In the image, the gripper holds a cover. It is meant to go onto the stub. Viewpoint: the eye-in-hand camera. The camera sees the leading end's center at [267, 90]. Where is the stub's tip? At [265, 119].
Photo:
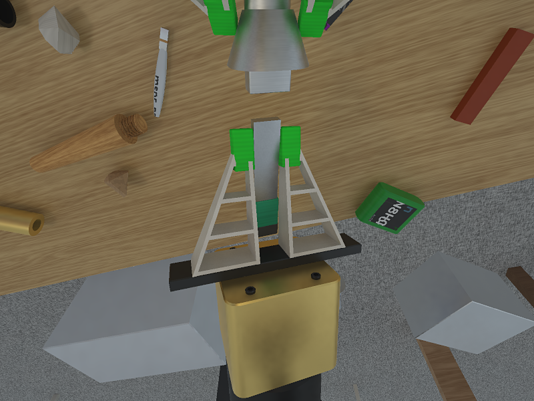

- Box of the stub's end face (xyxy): [250, 116, 280, 122]
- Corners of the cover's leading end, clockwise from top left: [245, 88], [283, 86], [290, 91], [249, 94]
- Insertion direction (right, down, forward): [-0.02, 0.81, 0.58]
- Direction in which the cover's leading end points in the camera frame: [0.00, 0.82, 0.58]
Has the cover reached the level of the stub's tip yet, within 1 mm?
No
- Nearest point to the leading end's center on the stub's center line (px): [266, 93]
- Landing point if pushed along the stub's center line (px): [267, 115]
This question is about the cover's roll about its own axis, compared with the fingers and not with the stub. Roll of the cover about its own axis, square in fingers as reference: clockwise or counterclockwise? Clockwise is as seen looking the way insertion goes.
Counterclockwise
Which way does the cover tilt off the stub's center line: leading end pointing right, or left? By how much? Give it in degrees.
Right, 1°
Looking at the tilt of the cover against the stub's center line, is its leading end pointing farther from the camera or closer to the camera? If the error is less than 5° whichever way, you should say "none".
none
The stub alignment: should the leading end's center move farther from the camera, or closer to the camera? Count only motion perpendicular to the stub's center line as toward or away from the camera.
Closer
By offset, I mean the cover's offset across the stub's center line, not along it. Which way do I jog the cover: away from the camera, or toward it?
toward
